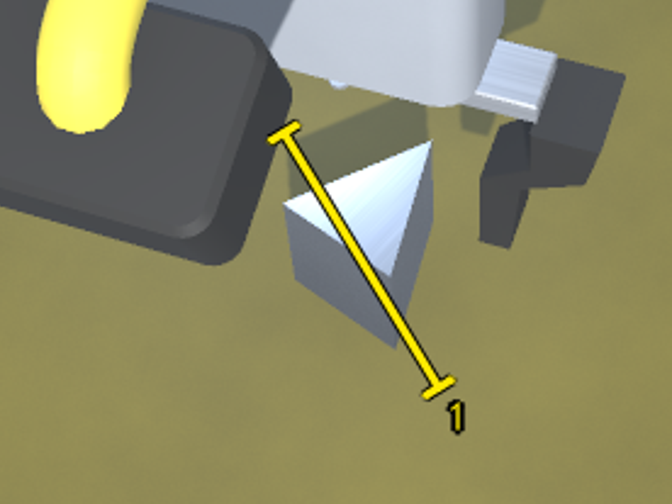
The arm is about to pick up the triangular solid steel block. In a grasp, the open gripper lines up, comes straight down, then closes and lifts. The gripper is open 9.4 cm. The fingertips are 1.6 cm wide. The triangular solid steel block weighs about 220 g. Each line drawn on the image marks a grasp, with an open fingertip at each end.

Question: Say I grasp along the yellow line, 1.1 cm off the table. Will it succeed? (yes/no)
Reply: yes
